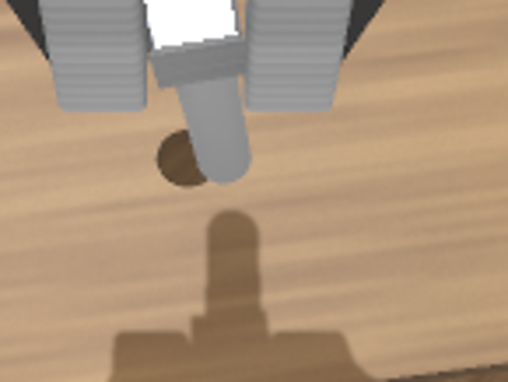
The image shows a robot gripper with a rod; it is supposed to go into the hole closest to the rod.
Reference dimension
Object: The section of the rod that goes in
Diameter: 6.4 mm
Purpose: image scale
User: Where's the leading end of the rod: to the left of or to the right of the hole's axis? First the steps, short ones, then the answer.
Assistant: Leading end at [224, 158], hole at [188, 158]
Gap along the axis ≈ 12.3 mm
Pushed straight in, it lands at [222, 198]
Its miss has a component of 35.0 px to the right
Scale that way ≈ 7.89 px/mm
Offset = 35.0 / 7.89 = 4.4 mm
Answer: right
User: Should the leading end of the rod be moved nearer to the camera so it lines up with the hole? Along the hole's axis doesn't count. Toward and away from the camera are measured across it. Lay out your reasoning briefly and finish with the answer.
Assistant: Leading end at [224, 158], hole at [188, 158]
Gap along the axis ≈ 12.3 mm
Pushed straight in, it lands at [222, 198]
Its miss has a component of 39.3 px nearer to the camera
Scale that way ≈ 7.26 px/mm
Offset = 39.3 / 7.26 = 5.4 mm
Answer: no
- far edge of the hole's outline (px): [188, 129]
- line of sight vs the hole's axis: 24 degrees
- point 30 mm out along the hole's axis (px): [186, 44]
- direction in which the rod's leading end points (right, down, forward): [0.10, 0.35, 0.93]
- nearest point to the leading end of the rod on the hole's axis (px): [187, 116]
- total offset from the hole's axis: 7.0 mm
